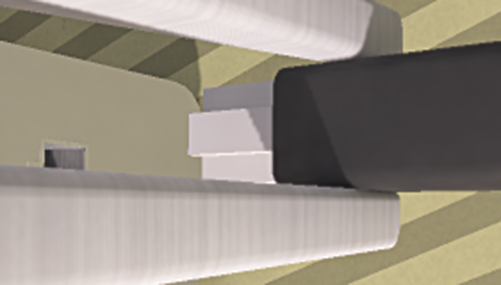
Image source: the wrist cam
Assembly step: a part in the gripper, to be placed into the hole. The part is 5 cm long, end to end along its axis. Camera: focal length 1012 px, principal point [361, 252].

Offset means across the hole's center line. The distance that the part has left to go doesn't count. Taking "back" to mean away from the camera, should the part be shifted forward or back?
forward

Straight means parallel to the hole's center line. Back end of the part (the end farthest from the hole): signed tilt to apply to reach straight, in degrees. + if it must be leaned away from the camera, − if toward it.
10°

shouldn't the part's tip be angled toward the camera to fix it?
yes

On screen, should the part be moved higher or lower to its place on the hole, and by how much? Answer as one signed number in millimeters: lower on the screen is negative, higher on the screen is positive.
-6.5 mm
